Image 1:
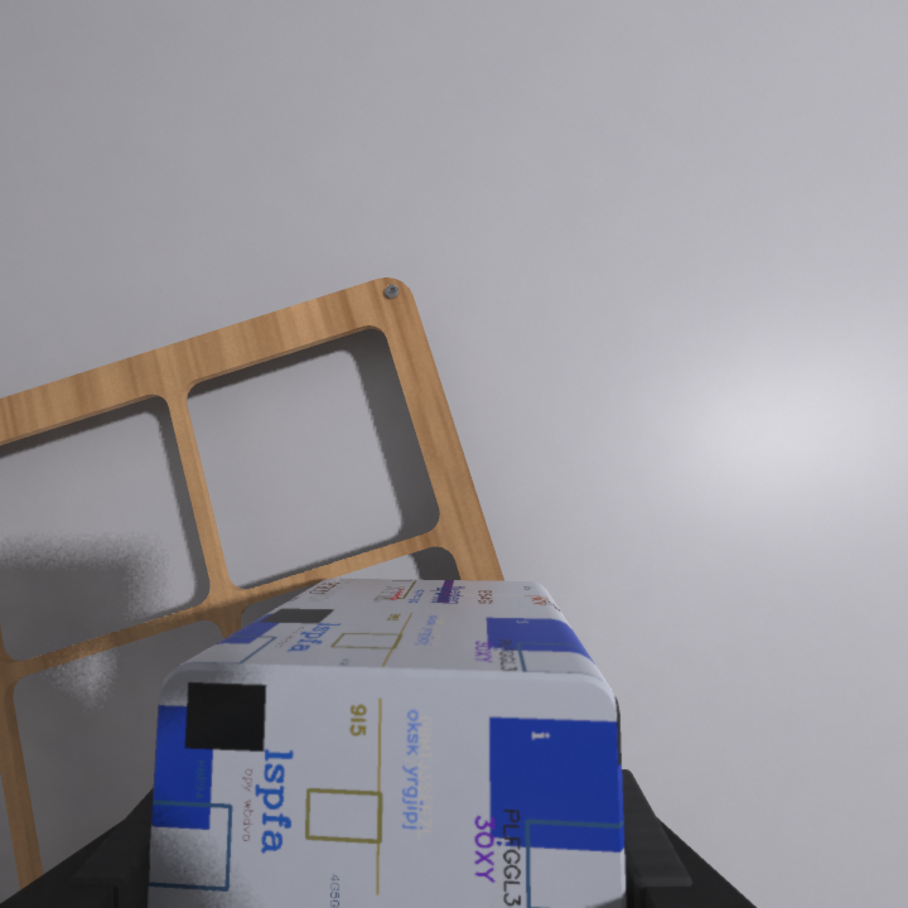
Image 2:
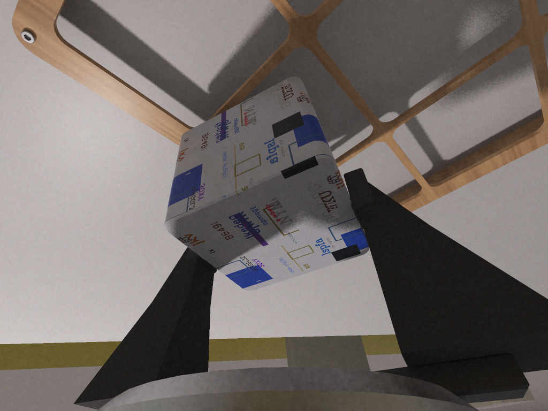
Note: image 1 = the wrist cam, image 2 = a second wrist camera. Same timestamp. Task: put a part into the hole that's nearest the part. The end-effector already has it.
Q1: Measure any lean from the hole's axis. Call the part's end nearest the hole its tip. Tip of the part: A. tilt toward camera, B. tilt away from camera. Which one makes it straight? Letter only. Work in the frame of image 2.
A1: A

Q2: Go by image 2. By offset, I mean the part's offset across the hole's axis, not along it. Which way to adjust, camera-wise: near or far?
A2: Near.

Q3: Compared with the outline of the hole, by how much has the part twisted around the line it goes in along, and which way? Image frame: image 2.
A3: Clockwise, 18°.

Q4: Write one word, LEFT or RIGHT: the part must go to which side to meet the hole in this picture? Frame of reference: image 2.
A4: RIGHT

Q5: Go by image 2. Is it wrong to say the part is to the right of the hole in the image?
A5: Yes

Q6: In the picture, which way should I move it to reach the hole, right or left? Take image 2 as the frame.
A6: right
